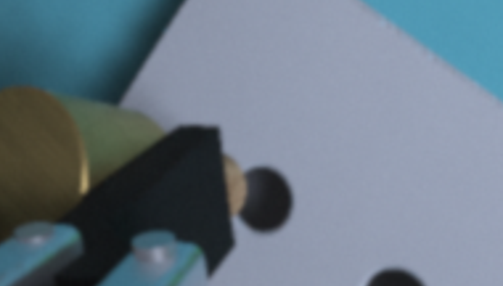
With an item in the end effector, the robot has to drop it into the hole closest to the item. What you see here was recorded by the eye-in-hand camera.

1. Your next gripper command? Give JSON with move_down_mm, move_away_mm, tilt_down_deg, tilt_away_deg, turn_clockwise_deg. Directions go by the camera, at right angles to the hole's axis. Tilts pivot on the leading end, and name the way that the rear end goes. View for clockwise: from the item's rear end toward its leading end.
{"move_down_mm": 3.1, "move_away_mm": 0.4, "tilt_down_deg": 3, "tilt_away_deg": 0, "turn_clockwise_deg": 0}
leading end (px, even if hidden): (217, 187)
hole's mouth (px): (259, 199)
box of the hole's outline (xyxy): [229, 166, 290, 232]
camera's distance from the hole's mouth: 21.8 cm
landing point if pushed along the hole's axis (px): (259, 185)
